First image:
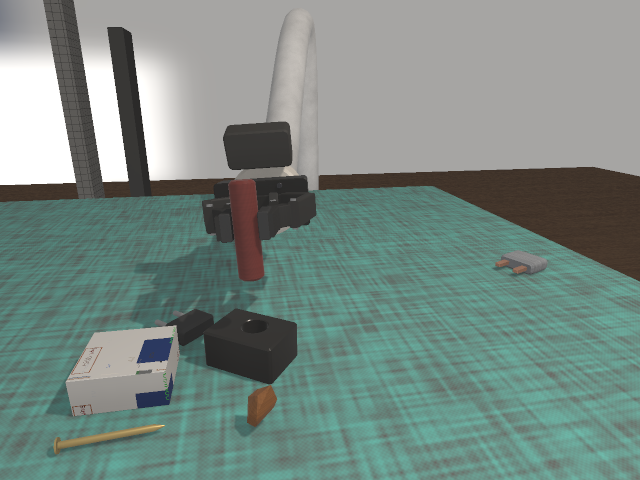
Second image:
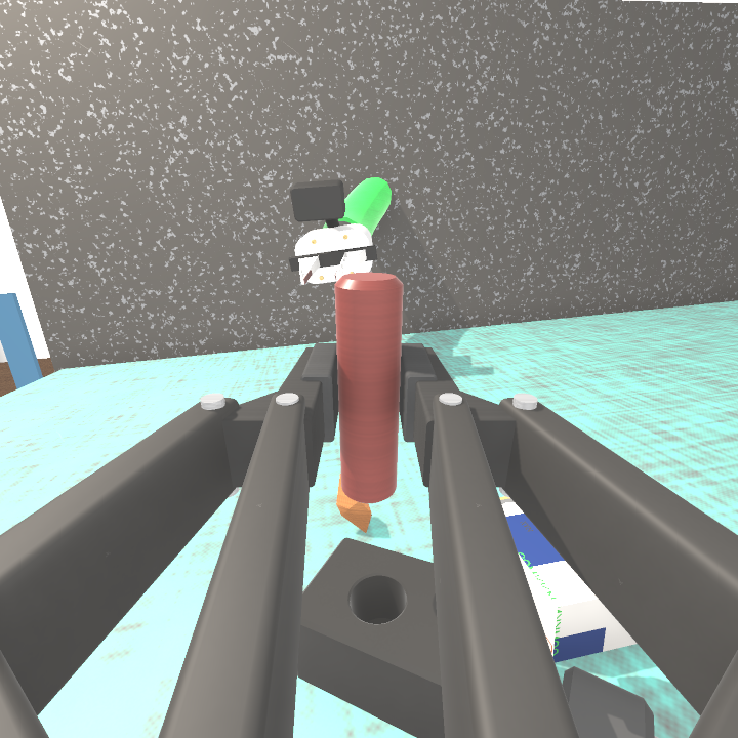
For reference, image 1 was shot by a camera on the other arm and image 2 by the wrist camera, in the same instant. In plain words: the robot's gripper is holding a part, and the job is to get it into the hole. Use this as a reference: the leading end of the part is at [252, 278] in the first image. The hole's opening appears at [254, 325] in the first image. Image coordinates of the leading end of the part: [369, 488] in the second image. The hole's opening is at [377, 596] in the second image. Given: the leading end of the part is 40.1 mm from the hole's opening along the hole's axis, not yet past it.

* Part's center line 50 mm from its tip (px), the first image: [244, 207]
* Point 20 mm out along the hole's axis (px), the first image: [253, 301]
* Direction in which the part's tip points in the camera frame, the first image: [0.07, 0.97, 0.22]
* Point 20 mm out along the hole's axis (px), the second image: [374, 549]
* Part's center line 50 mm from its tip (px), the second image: [369, 344]
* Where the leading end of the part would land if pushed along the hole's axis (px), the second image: [376, 586]
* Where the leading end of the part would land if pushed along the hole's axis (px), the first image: [254, 328]
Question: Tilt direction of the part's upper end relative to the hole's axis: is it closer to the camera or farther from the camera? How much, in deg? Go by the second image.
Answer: Closer, 6.1°
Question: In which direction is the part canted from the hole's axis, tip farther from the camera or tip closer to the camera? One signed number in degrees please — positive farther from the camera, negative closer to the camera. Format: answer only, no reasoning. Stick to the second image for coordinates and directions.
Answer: 6.1
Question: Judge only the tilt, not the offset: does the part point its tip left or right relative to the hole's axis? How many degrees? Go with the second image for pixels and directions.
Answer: Left, 3.6°
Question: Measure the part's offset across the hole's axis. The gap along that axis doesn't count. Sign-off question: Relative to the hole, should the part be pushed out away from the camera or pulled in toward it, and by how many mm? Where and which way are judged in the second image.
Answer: In toward the camera, 4 mm
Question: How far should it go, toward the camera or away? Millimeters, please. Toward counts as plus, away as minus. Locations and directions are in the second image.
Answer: +4 mm
